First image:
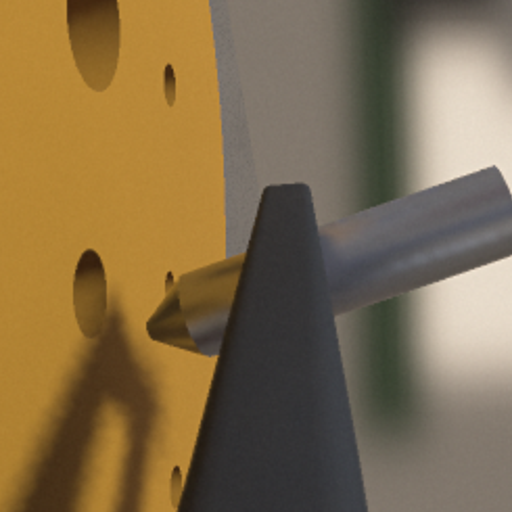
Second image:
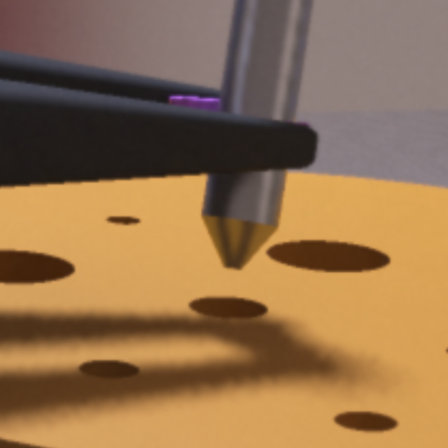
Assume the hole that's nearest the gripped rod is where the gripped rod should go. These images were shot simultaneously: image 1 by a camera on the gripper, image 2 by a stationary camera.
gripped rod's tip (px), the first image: (150, 330)
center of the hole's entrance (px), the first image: (90, 293)
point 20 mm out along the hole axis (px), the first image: (258, 292)
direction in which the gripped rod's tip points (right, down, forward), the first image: [-0.94, 0.33, 0.14]
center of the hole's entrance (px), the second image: (228, 307)
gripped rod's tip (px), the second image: (232, 268)
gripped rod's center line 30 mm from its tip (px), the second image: (267, 39)
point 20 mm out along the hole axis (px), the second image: (237, 159)
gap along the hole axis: 0.007 m
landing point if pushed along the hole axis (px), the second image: (229, 318)
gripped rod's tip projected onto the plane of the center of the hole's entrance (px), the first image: (98, 330)

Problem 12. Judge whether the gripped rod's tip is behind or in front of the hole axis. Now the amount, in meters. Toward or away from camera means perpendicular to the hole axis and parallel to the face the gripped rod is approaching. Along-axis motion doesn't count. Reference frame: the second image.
in front, 0.005 m

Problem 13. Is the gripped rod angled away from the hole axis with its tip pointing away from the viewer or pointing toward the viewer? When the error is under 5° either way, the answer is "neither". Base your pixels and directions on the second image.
toward

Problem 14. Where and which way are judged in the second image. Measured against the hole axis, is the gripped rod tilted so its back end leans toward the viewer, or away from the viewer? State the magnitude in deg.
away, 17.2°

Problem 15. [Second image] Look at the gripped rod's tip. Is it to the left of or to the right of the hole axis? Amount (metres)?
0.000 m

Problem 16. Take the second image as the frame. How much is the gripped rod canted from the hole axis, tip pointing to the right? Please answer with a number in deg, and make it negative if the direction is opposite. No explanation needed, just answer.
-5.2

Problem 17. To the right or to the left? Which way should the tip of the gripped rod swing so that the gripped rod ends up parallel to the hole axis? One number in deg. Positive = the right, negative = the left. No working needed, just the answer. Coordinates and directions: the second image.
5.2

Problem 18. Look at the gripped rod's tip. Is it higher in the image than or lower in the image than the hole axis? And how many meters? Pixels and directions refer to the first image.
lower, 0.004 m
